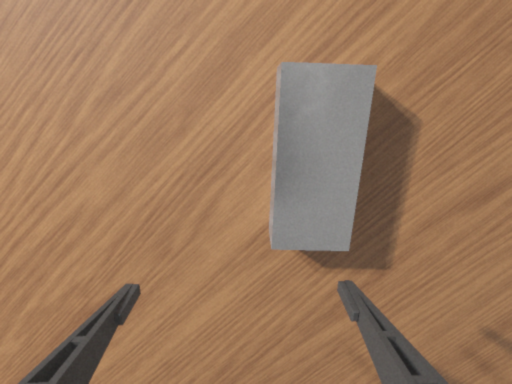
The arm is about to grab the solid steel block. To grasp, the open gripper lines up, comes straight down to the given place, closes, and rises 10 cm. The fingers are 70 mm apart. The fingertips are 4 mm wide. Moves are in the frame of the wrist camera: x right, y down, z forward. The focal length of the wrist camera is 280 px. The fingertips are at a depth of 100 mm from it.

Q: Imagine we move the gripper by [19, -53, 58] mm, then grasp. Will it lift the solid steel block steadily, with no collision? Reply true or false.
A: false

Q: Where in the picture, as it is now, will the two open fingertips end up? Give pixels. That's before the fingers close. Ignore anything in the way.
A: [217, 159] and [341, 158]

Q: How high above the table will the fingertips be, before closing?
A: 10 mm
